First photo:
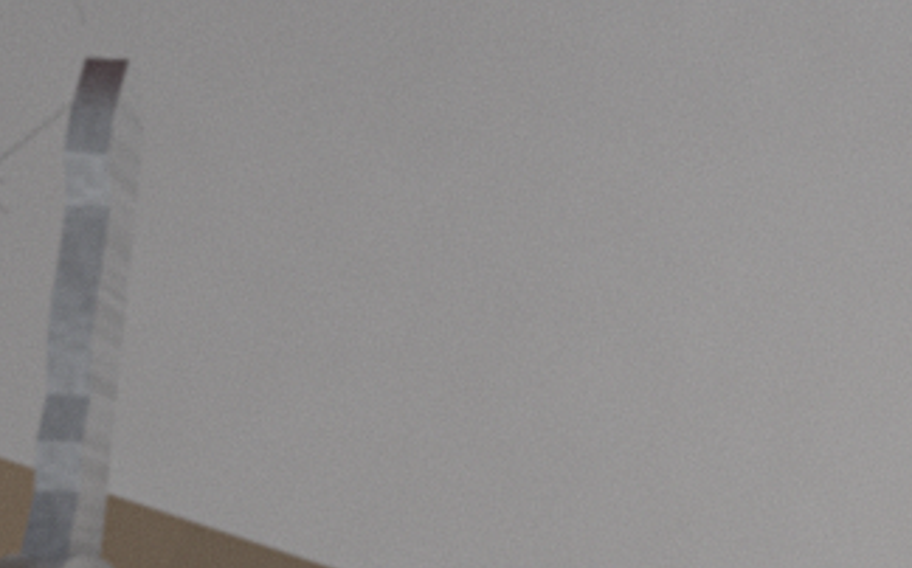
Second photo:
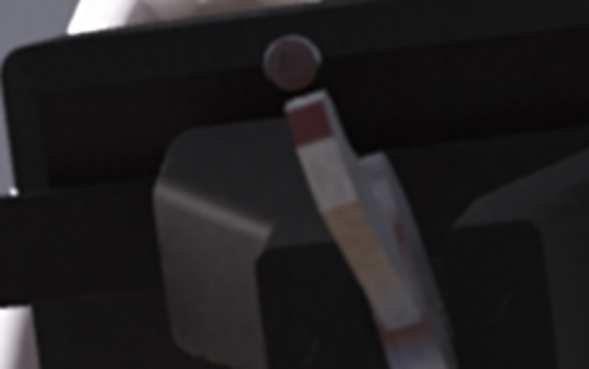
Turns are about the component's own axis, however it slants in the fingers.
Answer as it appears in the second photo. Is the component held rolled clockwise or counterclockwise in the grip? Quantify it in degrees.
Counterclockwise, 12 deg
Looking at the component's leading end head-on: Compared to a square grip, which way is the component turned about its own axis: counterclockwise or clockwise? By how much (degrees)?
Counterclockwise, 12 deg
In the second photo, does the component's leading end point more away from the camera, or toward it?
Toward
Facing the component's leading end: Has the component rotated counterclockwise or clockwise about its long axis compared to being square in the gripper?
Counterclockwise
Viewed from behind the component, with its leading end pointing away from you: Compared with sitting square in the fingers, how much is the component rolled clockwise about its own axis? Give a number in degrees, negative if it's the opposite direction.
12
